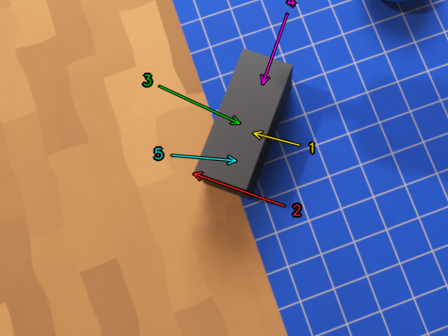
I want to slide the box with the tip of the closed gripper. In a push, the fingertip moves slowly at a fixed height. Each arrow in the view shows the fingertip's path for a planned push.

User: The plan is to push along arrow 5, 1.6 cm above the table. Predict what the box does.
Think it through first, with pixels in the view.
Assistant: The push goes from (171, 155) to (235, 160).
In the view, it goes mostly right.
The center of mass is at (246, 126).
The push's line passes below the center of mass.
Pushing right, below the center of mass, turns it counterclockwise.
Answer: It slides, and turns counterclockwise by about 30° (seen from above).
